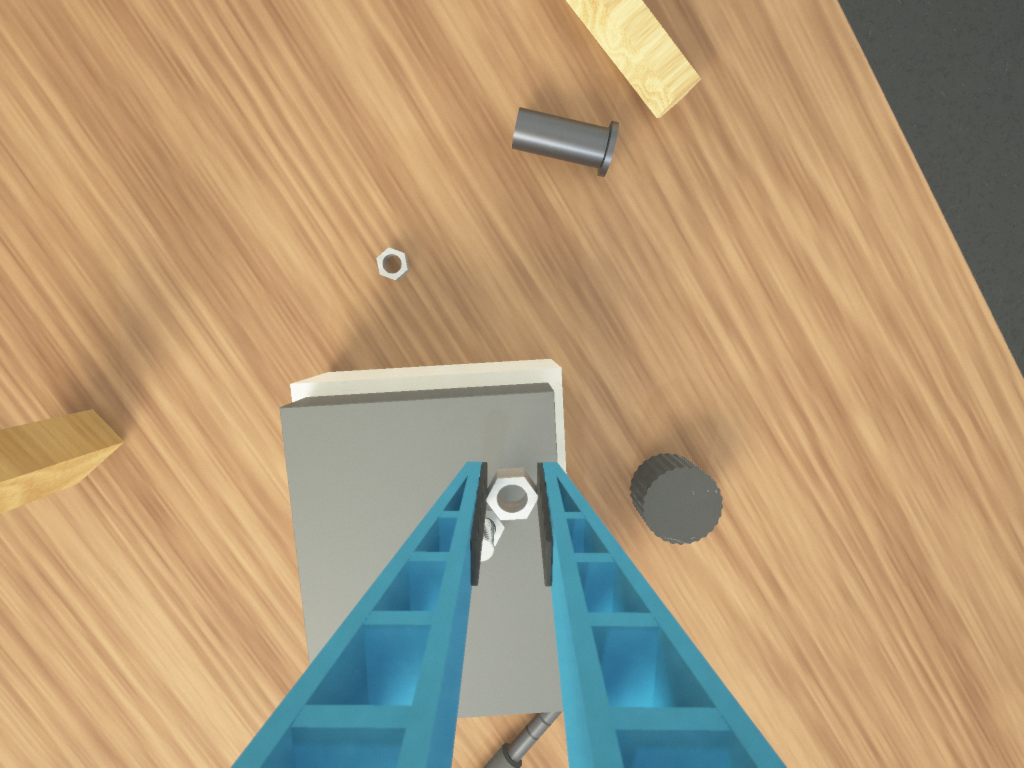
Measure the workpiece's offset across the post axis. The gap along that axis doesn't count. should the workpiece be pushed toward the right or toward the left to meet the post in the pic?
toward the left

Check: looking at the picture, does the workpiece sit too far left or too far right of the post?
Too far right

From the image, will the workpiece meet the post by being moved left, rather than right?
Yes

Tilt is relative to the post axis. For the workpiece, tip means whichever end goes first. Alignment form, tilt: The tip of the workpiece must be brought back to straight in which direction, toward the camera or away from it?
The tip must be brought back 7° away from the camera.

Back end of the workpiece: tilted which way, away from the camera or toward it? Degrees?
Away from the camera, 7°

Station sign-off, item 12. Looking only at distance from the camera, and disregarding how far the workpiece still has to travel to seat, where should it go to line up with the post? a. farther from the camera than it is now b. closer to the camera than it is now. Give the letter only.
a

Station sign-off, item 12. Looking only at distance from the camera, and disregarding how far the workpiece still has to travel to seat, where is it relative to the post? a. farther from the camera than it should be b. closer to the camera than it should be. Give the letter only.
b
